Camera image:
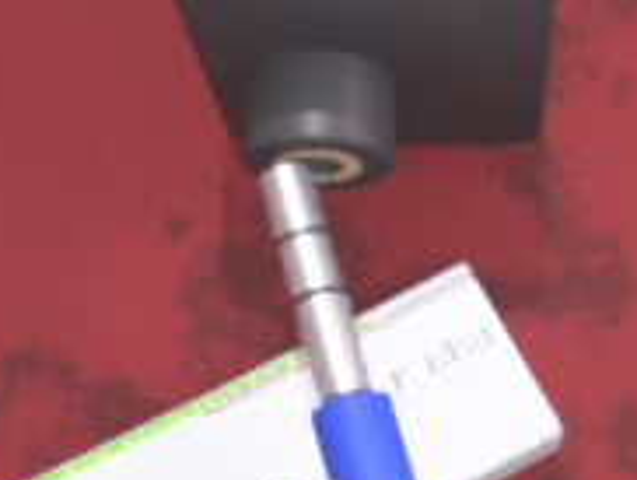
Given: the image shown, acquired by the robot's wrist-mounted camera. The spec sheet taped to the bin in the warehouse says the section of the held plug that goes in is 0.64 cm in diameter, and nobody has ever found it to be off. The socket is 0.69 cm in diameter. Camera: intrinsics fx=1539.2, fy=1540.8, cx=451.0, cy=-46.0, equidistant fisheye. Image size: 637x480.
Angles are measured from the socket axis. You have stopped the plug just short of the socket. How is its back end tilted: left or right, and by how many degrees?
Right, 16°
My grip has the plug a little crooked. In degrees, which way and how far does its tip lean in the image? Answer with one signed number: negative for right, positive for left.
16°
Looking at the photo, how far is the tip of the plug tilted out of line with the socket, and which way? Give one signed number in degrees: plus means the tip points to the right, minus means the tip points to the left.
-16°
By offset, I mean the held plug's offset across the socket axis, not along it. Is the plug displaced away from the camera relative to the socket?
No
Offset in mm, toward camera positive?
3.0 mm
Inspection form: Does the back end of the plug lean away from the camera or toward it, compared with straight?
The back end leans 6° toward the camera.
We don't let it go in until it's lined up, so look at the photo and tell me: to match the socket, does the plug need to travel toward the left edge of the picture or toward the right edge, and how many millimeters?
Toward the right edge, 4.1 mm
